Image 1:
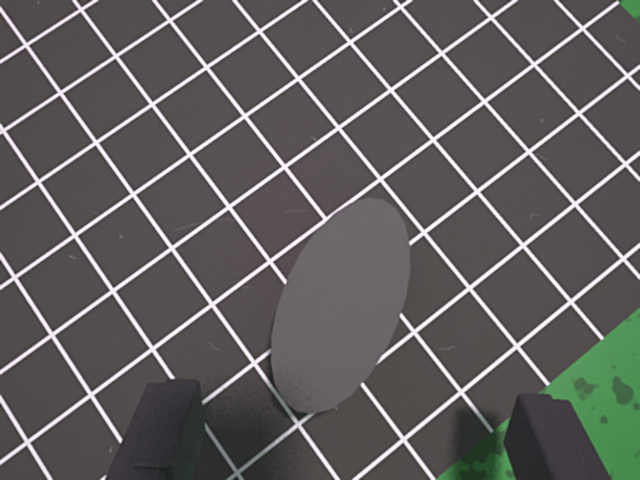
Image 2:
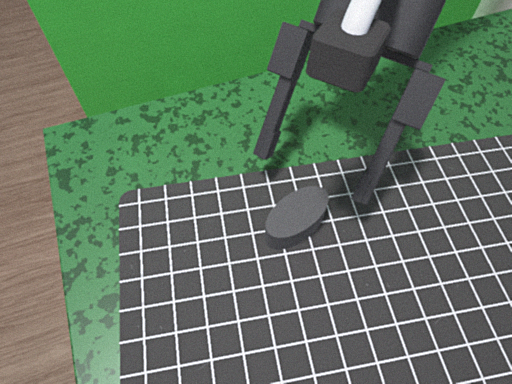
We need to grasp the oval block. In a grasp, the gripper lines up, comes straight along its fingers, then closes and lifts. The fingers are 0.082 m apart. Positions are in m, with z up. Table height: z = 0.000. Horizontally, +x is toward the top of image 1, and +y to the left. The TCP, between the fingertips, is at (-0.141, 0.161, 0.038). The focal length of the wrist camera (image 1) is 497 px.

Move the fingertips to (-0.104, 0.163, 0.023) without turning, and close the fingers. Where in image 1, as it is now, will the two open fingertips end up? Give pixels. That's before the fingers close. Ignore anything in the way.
(211, 272) and (475, 282)

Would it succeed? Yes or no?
Yes
